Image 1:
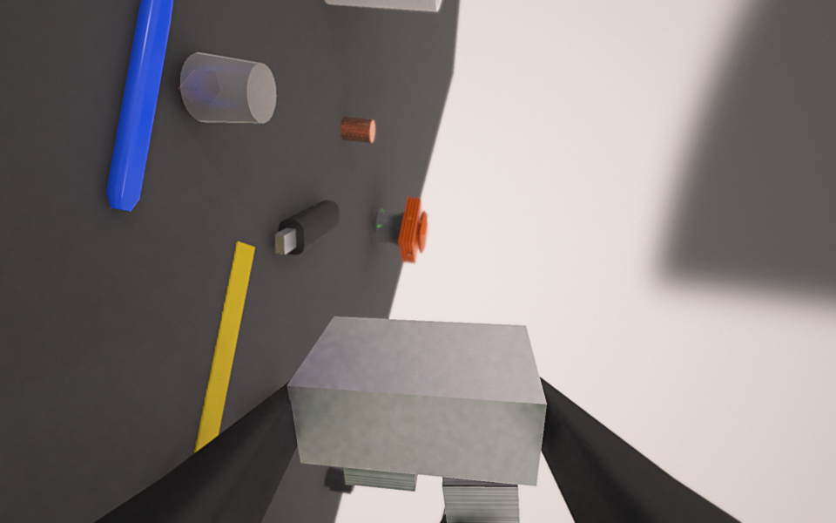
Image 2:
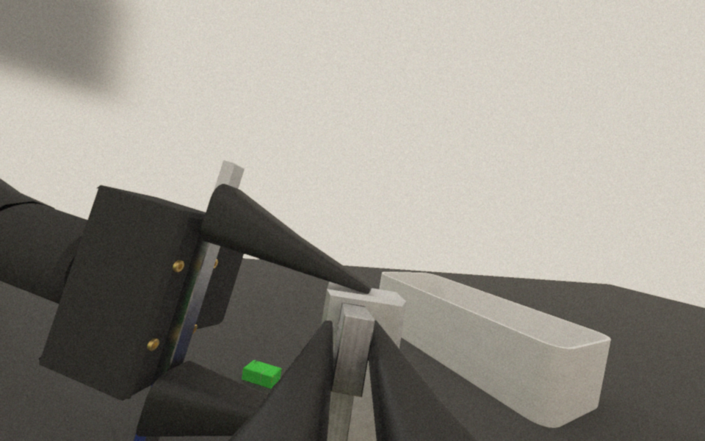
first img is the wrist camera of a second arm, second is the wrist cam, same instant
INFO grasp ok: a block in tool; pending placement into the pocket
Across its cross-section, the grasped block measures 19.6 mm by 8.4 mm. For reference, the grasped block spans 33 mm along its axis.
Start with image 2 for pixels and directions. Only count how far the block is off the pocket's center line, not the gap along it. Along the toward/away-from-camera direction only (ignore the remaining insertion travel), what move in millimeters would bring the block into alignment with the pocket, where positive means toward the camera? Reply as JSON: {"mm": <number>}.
{"mm": -1.7}
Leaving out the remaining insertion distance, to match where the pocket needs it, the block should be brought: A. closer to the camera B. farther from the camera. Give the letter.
B
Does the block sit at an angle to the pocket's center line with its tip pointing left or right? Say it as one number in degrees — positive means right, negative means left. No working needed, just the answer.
-1
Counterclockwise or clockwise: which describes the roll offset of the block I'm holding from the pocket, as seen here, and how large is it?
Clockwise, 2°.
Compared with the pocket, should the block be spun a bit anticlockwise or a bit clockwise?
anticlockwise
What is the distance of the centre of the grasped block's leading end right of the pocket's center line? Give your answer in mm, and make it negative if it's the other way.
-0.2
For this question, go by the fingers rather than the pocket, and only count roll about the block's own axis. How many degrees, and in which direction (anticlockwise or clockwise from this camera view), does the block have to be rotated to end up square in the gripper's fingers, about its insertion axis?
11°, anticlockwise
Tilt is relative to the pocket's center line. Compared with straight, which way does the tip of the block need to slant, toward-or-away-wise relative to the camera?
Toward the camera
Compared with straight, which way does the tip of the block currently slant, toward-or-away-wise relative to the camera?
Away from the camera
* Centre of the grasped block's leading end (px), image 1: [478, 471]
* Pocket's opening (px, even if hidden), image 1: [473, 447]
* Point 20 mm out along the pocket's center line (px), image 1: [471, 500]
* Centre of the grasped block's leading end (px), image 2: [349, 332]
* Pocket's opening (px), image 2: [349, 331]
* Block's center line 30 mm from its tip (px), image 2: [352, 352]
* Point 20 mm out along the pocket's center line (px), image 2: [350, 348]
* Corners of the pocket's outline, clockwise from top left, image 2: [341, 302], [365, 306], [357, 359], [333, 356]
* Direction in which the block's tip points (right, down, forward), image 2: [-0.04, 0.16, 0.99]
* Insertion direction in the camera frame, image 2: [-0.03, 0.06, 1.00]
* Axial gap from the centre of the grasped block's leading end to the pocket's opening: 7.9 mm
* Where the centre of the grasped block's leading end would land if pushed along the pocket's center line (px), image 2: [348, 326]
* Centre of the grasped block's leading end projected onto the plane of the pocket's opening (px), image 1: [479, 449]
